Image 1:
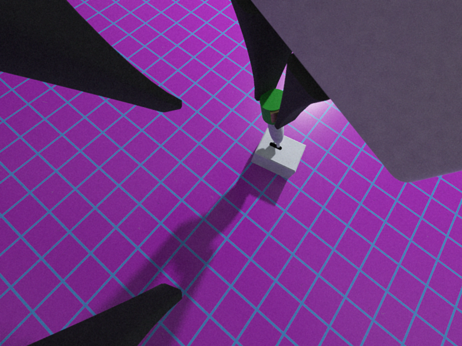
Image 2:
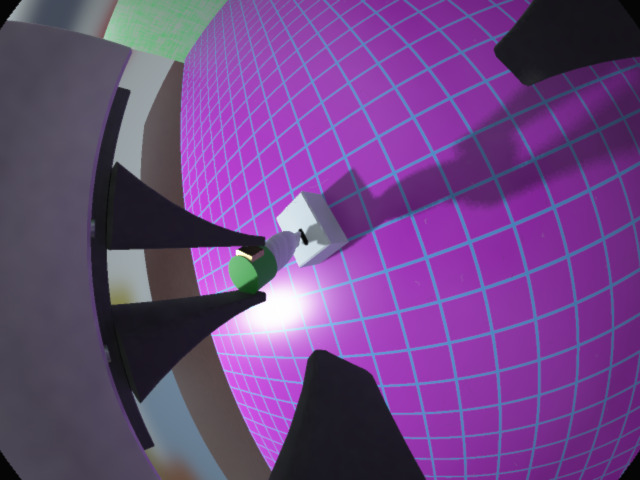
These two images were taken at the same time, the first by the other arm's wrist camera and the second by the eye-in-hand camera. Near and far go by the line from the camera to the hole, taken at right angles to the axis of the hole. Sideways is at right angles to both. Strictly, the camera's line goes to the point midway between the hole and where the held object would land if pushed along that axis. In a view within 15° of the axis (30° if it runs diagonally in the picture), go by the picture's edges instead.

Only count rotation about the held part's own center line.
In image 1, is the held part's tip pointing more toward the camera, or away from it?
Away
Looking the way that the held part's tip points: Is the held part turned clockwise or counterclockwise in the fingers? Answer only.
Clockwise
